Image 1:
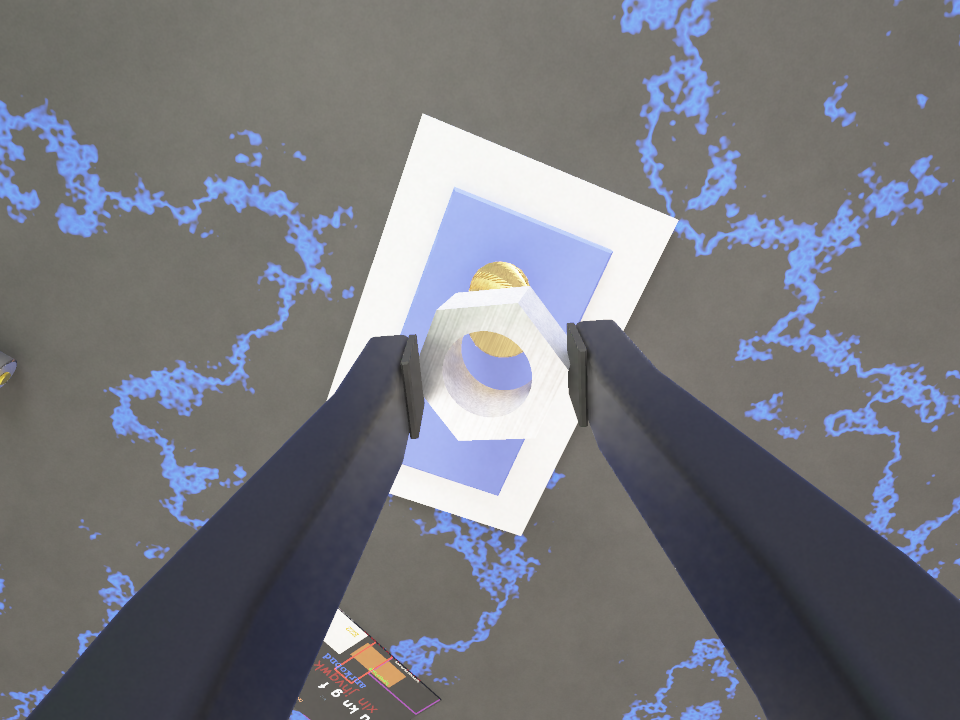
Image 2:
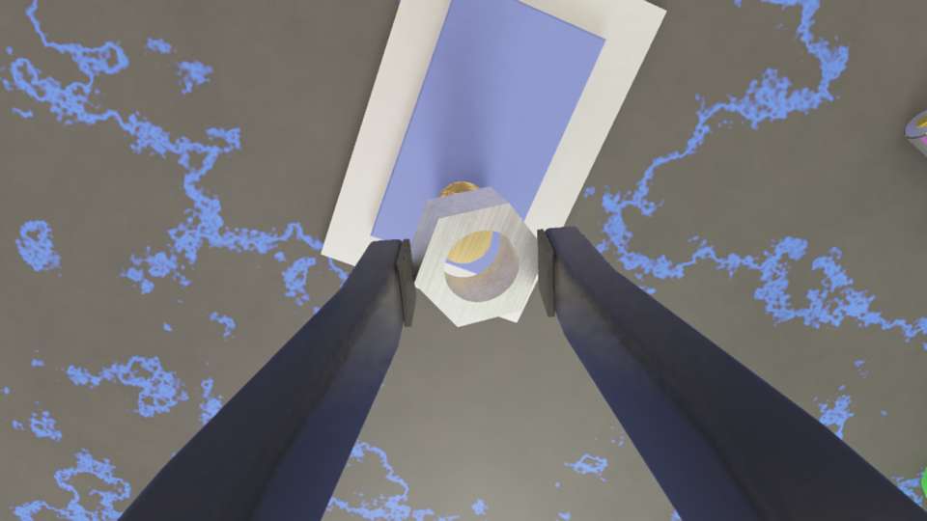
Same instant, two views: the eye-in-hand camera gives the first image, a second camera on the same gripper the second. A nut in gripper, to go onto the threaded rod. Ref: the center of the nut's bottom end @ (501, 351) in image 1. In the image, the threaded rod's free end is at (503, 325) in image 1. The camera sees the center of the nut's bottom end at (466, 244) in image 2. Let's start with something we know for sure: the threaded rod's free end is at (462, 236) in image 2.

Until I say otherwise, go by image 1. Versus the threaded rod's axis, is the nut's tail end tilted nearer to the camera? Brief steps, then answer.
Leading end at (501, 351)
10 mm back along its center line: (493, 364)
If it were straight, that would be at (503, 366)
The difference has a component of 2.3 px nearer to the camera
At about 3.93 px/mm, that's 2.3 / 3.93 = 0.6 mm
Its tail end leans asin(0.6 / 10) = 3° that way, so its leading end points further from the camera
Final answer: Yes

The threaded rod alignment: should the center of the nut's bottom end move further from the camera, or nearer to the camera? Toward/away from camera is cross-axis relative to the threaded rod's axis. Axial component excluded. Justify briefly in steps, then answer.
Image 1: leading end at (501, 351), threaded rod at (503, 325)
Image 2: leading end at (466, 244), threaded rod at (462, 236)
Let g be the gap along the axis, d the offset away from image 1's camera, and s the offset to the right in image 1
s ≈ -1.4 mm
In image 1 it looks 6.5 mm out along the axis: 0.31 g + 0.95 d + 0.01 s = 6.5
In image 2 it looks 2.5 mm out along the axis: 0.32 g - 0.94 d + 0.11 s = 2.5
Solving: g = 14.5 mm, d = 2.1 mm
Final answer: Nearer

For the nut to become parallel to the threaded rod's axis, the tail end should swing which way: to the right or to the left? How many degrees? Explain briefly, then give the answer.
Leading end at (501, 351)
10 mm back along its center line: (493, 364)
If it were straight, that would be at (503, 366)
The difference has a component of 9.7 px to the left
At about 4.24 px/mm, that's 9.7 / 4.24 = 2.3 mm
Its tail end leans asin(2.3 / 10) = 13° that way, so its leading end points to the right
Final answer: 13 degrees right

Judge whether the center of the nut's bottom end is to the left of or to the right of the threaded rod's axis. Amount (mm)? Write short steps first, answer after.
Leading end at (501, 351), threaded rod at (503, 325)
Gap along the axis ≈ 14.4 mm
Pushed straight on, it lands at (499, 333)
Its miss has a component of 5.2 px to the left
Scale that way ≈ 3.69 px/mm
Offset = 5.2 / 3.69 = 1.4 mm
Final answer: 1.4 mm left
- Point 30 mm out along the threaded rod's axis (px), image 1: (509, 366)
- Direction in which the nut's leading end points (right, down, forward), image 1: [0.23, -0.33, 0.92]
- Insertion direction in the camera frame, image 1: [-0.01, -0.36, 0.93]
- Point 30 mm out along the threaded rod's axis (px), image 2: (463, 271)
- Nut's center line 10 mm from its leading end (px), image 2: (475, 257)
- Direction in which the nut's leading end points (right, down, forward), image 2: [-0.24, -0.38, 0.89]
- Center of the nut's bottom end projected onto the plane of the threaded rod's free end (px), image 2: (466, 229)
